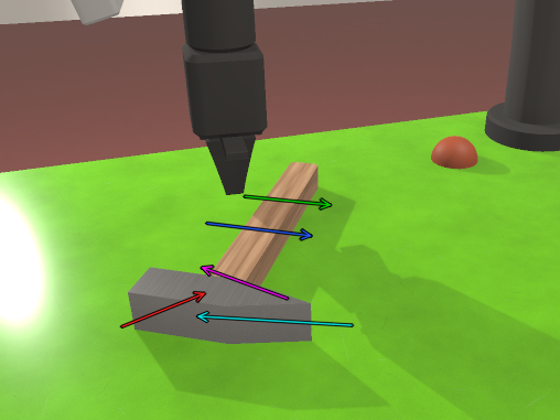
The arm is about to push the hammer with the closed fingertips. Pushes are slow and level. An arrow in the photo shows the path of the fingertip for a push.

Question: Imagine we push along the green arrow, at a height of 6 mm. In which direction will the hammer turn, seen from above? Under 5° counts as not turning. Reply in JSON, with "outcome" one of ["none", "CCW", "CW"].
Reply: {"outcome": "CW"}

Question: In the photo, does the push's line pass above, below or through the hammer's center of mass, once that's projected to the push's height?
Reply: Above it

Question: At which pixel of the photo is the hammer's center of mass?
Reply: (216, 297)

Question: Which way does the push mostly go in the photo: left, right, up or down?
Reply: right
